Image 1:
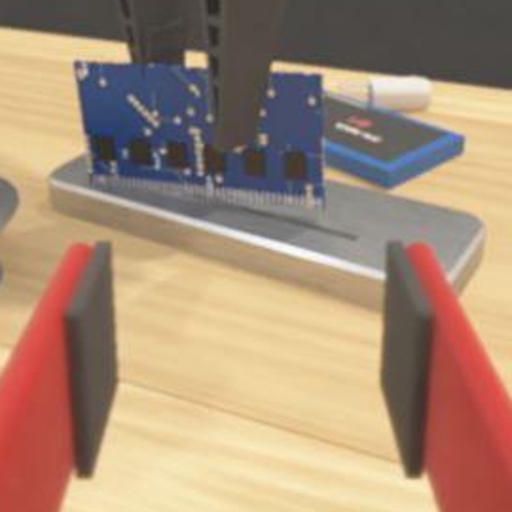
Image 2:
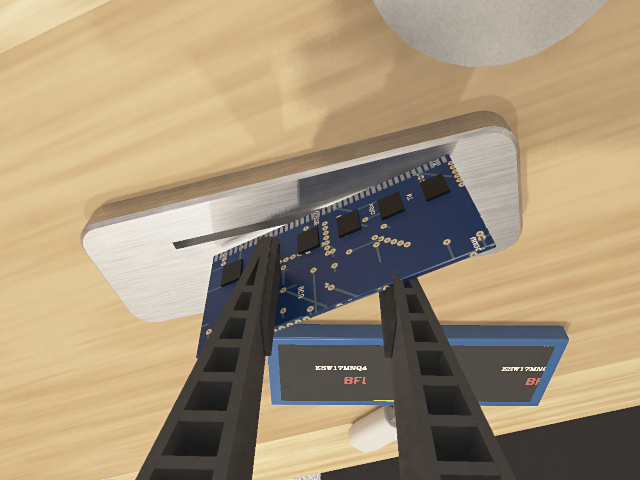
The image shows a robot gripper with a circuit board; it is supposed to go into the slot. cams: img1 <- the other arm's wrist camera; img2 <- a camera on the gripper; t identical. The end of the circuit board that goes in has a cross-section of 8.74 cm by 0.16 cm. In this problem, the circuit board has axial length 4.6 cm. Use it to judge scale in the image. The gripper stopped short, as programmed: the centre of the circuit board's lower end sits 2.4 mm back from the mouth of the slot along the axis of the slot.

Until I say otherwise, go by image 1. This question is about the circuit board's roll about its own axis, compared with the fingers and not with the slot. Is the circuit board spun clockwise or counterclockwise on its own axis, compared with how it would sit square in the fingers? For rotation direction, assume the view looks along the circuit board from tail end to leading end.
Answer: Counterclockwise
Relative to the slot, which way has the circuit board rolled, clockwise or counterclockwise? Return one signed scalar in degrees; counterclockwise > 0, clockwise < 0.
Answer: 10
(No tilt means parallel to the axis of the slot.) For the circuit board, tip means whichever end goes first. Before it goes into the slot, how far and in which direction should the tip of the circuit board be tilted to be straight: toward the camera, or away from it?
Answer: 2° away from the camera
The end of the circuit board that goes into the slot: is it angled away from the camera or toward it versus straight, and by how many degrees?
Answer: Toward the camera, 2°
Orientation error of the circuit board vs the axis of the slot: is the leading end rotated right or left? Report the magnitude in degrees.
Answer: Right, 2°
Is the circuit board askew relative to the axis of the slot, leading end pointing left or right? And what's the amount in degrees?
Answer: Right, 2°
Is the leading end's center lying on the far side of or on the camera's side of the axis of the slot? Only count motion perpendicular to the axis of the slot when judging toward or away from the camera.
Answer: Far side
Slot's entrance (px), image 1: (237, 207)
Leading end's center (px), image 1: (202, 195)
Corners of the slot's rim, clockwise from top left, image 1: (132, 181), (137, 177), (358, 236), (353, 240)
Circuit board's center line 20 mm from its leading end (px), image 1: (197, 141)
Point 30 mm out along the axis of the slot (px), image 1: (236, 125)
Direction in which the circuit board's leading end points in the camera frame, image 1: [0.05, 0.91, 0.42]
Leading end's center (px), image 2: (325, 209)
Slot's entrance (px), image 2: (291, 219)
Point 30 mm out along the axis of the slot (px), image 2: (287, 277)
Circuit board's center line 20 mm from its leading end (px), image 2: (329, 246)
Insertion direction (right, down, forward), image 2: [0.00, -0.62, 0.78]
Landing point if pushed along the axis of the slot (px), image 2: (325, 205)
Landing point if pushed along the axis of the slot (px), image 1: (202, 201)
